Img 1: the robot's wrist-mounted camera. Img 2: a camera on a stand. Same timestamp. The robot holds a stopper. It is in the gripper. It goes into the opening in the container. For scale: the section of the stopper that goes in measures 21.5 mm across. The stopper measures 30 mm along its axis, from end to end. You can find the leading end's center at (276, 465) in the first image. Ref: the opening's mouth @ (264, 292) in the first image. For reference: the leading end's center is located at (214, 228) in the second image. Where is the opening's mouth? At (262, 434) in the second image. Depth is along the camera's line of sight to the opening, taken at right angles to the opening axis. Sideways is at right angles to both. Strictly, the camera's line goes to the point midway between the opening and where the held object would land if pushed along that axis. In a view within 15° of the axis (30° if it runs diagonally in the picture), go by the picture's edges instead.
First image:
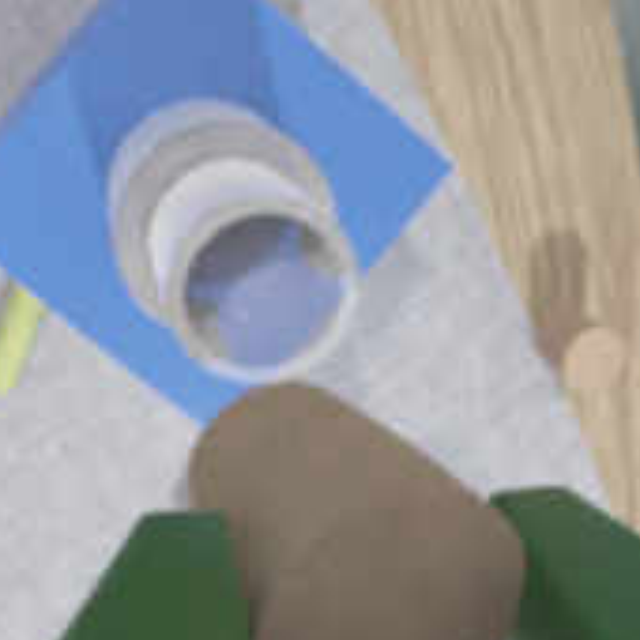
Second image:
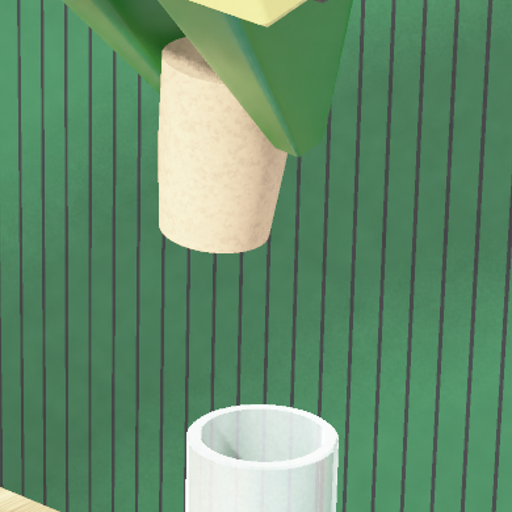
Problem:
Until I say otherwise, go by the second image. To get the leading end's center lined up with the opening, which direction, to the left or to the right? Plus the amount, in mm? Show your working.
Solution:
Leading end at (214, 228), opening at (262, 434)
Gap along the axis ≈ 37.7 mm
Pushed straight in, it lands at (210, 435)
Its miss has a component of 52.2 px to the left
Scale that way ≈ 5.79 px/mm
Offset = 52.2 / 5.79 = 9.0 mm
So: 9.0 mm right

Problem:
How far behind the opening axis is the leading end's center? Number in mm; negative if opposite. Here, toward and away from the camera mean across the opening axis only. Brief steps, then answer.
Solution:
The second image: leading end at (214, 228), opening at (262, 434)
The first image: leading end at (276, 465), opening at (264, 292)
Let g be the gap along the axis, d the offset away from the second image's camera, and s the offset to the right in the second image
s ≈ -9.0 mm
In the second image it looks 33.9 mm out along the axis: 0.91 g + 0.42 d + 0.01 s = 33.9
In the first image it looks 15.9 mm out along the axis: 0.33 g - 0.89 d - 0.33 s = 15.9
Solving: g = 37.6 mm, d = -0.6 mm
So: -0.6

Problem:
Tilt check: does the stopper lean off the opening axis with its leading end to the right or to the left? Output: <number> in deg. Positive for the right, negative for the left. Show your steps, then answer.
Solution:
Leading end at (214, 228)
20 mm back along its center line: (225, 118)
If it were straight, that would be at (216, 113)
The difference has a component of 9.7 px to the right
At about 6.08 px/mm, that's 9.7 / 6.08 = 1.6 mm
Its tail end leans asin(1.6 / 20) = 5° that way, so its leading end points to the left
So: -5
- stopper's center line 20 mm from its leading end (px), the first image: (348, 558)
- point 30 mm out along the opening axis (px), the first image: (312, 368)
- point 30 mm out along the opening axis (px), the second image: (266, 271)
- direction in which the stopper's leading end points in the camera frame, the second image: [-0.10, 0.92, 0.38]
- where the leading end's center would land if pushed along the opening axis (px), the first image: (226, 347)

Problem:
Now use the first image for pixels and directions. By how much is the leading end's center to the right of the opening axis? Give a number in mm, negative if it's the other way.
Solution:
-7.8

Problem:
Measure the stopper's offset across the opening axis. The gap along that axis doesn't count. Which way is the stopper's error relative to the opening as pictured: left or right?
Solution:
Left

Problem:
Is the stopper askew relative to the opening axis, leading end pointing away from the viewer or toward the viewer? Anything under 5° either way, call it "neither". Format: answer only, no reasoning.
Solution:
neither
